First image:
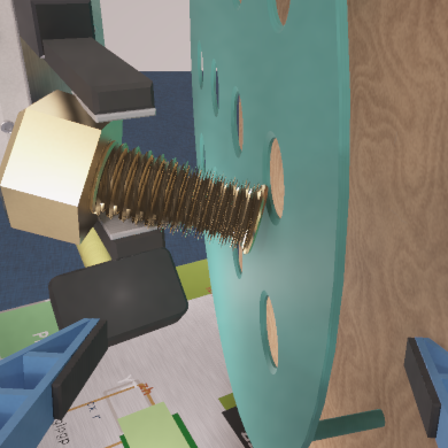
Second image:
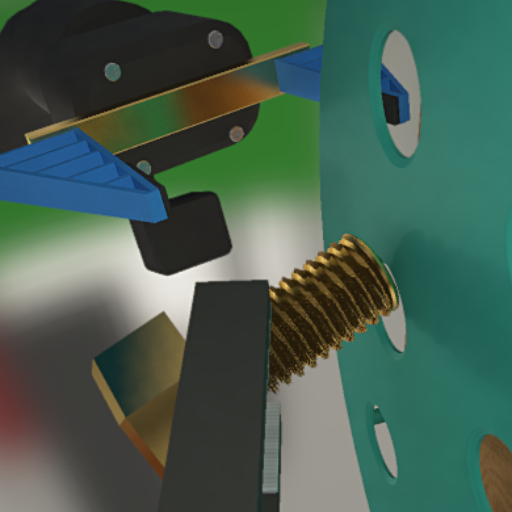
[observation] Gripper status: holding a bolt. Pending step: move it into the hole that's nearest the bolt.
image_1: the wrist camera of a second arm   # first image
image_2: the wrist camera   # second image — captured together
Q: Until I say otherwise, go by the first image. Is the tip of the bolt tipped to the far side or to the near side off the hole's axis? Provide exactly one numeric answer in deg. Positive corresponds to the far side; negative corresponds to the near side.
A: -7
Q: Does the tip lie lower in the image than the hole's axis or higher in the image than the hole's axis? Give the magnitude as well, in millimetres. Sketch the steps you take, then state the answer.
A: Tip at (258, 220), hole at (272, 178)
Gap along the axis ≈ 3.4 mm
Pushed straight in, it lands at (270, 219)
Its miss has a component of 40.2 px toward the bottom of the picture
Scale that way ≈ 3.81 px/mm
Offset = 40.2 / 3.81 = 10.6 mm
=> 10.6 mm lower
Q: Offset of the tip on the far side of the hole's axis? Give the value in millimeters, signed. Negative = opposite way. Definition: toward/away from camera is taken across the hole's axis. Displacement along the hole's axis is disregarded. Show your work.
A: The first image: tip at (258, 220), hole at (272, 178)
The second image: tip at (372, 271), hole at (385, 308)
Let g be the gap along the axis, d the offset away from the first image's camera, and s the offset downward in the first image
s ≈ 10.6 mm
In the first image it looks 4.4 mm out along the axis: 0.97 g + 0.22 d - 0.01 s = 4.4
In the second image it looks 0.8 mm out along the axis: 0.96 g - 0.28 d - 0.09 s = 0.8
Solving: g = 3.4 mm, d = 5.4 mm
=> 5.4
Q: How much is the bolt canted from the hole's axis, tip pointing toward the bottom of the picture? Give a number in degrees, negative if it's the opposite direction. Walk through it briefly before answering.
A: Tip at (258, 220)
50 mm back along its center line: (65, 166)
If it were straight, that would be at (52, 236)
The difference has a component of 69.9 px toward the top of the picture
At about 4.09 px/mm, that's 69.9 / 4.09 = 17.1 mm
Its tail end leans asin(17.1 / 50) = 20° that way, so its tip points toward the bottom of the picture
=> 20
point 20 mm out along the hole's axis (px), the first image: (193, 183)
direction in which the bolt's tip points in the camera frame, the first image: [0.95, 0.27, 0.17]
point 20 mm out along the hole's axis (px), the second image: (300, 329)
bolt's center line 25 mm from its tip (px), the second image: (277, 337)
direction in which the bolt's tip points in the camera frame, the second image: [0.81, -0.57, 0.11]
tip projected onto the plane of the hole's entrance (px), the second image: (387, 267)
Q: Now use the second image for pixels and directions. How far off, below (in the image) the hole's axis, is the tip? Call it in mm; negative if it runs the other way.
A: -8.7
